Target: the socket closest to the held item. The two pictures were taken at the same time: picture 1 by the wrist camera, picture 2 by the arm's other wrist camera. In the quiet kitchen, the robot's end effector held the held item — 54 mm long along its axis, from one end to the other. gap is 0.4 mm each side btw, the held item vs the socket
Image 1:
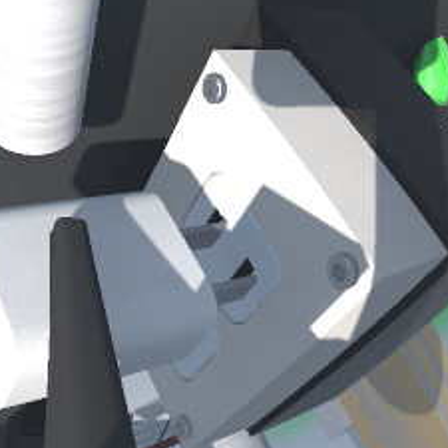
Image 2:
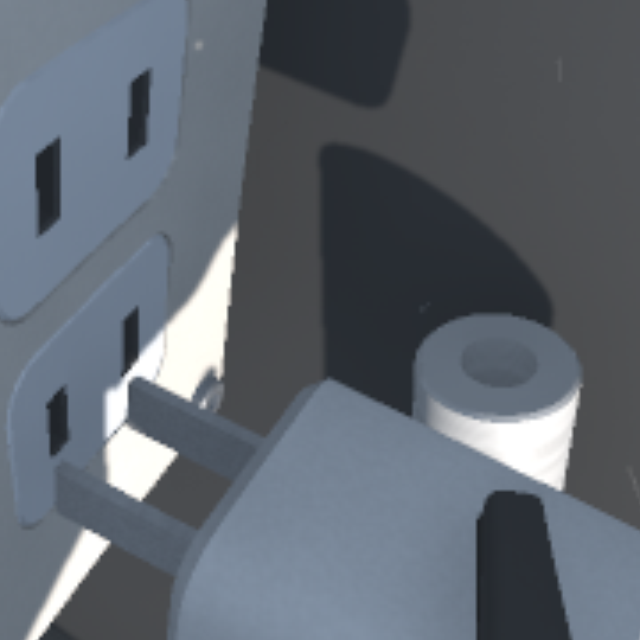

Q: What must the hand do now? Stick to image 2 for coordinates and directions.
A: Tilt the held item's rear end 2.0° closer to the camera, pivoting on its tip. Move the held item 5.3 mm up in the image. Then slide it straight in.

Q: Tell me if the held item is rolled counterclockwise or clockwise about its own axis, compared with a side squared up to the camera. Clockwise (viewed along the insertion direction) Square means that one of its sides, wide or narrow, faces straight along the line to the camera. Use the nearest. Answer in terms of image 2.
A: clockwise
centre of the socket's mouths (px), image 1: (226, 249)
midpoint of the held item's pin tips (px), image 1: (233, 259)
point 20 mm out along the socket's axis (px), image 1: (145, 267)
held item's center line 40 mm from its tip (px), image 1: (50, 297)
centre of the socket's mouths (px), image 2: (95, 380)
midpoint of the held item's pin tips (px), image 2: (94, 441)
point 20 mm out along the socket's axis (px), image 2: (277, 464)
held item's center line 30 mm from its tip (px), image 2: (374, 584)
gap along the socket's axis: 2.6 mm
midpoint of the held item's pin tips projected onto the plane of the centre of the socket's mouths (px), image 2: (71, 430)
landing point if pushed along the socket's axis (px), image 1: (243, 257)
